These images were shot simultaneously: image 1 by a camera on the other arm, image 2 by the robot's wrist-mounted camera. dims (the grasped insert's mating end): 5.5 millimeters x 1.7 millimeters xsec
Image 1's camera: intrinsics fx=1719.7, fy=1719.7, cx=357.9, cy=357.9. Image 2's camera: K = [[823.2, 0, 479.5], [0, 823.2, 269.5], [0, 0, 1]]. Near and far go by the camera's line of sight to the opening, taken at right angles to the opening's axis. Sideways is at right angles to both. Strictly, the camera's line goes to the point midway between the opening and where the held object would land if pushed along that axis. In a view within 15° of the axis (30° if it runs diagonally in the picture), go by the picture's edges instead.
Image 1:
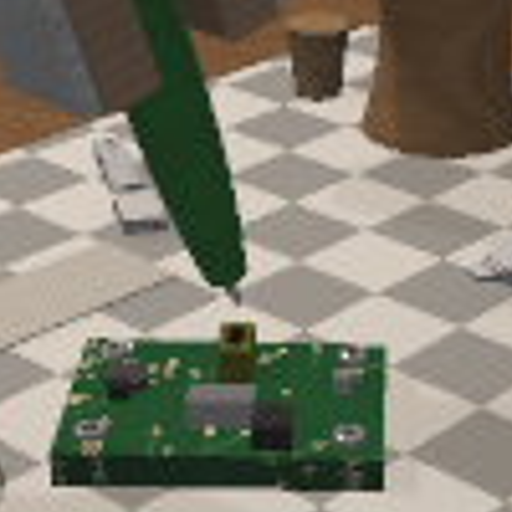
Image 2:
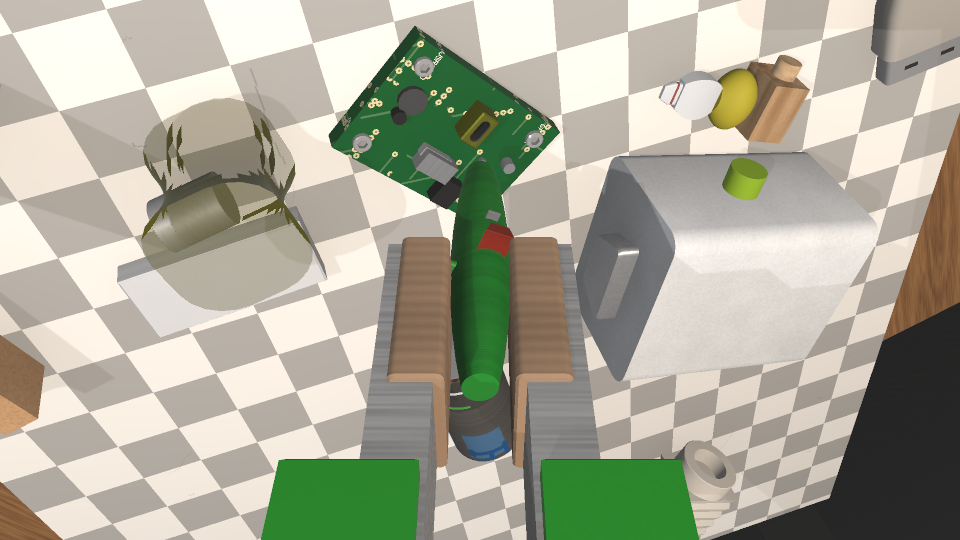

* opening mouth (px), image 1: (236, 335)
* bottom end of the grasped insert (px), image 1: (235, 301)
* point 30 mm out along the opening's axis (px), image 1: (232, 164)
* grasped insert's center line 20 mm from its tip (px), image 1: (199, 197)
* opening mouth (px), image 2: (480, 131)
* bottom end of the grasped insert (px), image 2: (480, 161)
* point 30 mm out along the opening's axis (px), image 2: (515, 202)
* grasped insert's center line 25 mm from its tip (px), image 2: (480, 221)
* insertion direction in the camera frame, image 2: [-0.28, -0.66, 0.70]
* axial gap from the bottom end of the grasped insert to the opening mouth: 0.82 cm
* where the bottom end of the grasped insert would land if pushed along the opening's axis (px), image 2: (471, 143)
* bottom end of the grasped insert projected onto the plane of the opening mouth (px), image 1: (236, 347)

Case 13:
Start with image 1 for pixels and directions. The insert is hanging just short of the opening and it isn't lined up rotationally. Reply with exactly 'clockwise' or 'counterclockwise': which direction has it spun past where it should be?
counterclockwise

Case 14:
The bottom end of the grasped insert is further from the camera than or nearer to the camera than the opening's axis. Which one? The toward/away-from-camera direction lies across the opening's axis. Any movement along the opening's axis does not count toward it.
nearer

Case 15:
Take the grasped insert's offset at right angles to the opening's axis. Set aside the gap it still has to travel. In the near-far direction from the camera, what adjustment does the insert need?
Move it farther from the camera.

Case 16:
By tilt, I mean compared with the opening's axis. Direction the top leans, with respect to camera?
Toward the camera.

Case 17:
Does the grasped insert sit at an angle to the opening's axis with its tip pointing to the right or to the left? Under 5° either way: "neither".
right

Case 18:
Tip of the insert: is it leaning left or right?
Right.

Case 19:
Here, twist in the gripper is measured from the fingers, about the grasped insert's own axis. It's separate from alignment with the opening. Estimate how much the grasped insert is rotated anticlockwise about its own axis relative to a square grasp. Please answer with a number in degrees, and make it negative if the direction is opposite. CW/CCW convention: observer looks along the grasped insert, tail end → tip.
-22

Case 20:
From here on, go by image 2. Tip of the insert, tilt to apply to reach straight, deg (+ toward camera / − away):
9°

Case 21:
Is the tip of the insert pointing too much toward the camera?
No
